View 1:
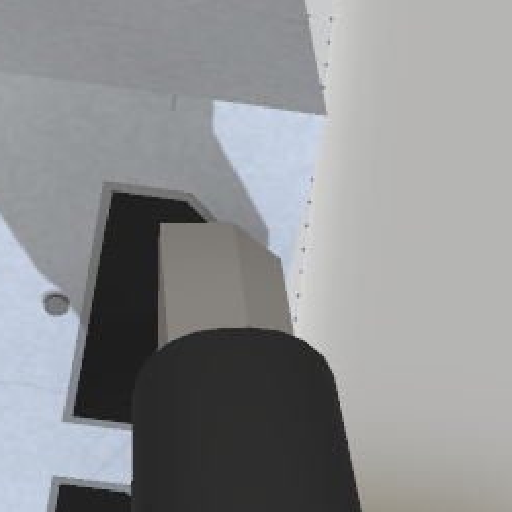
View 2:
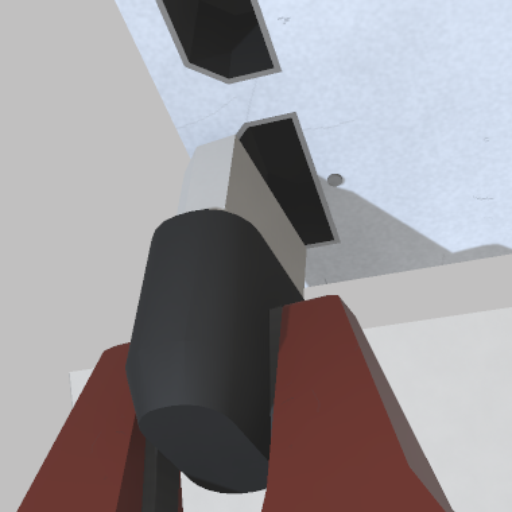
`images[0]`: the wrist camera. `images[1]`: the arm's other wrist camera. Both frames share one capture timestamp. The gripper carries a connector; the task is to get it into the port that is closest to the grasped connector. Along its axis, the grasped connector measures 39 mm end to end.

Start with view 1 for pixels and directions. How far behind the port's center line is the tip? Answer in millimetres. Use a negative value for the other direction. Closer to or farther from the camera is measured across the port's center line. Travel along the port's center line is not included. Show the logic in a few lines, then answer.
View 1: tip at (216, 337), port at (150, 315)
View 2: tip at (242, 202), port at (280, 189)
Let g be the gap along the axis, d the offset away from view 1's camera, and s the offset to the right in view 1
s ≈ 5.2 mm
In view 1 it looks 1.7 mm out along the axis: 0.64 g + 0.77 d - 0.02 s = 1.7
In view 2 it looks 2.0 mm out along the axis: 0.69 g - 0.63 d + 0.35 s = 2.0
Solving: g = 1.4 mm, d = 1.2 mm
Answer: 1.2

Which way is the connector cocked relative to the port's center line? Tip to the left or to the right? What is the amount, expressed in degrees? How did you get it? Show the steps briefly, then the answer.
Tip at (216, 337)
10 mm back along its center line: (226, 428)
If it were straight, that would be at (221, 428)
The difference has a component of 4.9 px to the right
At about 13.55 px/mm, that's 4.9 / 13.55 = 0.4 mm
Its rear end leans asin(0.4 / 10) = 2° that way, so its tip points to the left
Answer: left, 2°

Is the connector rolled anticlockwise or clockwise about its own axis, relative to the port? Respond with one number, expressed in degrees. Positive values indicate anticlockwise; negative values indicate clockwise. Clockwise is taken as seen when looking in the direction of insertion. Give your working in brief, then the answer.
Across its tip, its midline runs from (157, 338) to (274, 337)
Matched to the port, that would run from (157, 331) to (273, 343)
So it's rolled about 8° anticlockwise
Answer: 8
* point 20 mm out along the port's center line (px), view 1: (151, 507)
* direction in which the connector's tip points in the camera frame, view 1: [-0.01, -0.46, 0.89]
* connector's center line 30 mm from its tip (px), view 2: (219, 384)
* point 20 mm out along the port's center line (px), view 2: (275, 302)
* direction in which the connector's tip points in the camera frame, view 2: [0.10, -0.79, 0.60]
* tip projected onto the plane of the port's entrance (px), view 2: (243, 195)
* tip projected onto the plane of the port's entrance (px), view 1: (215, 326)
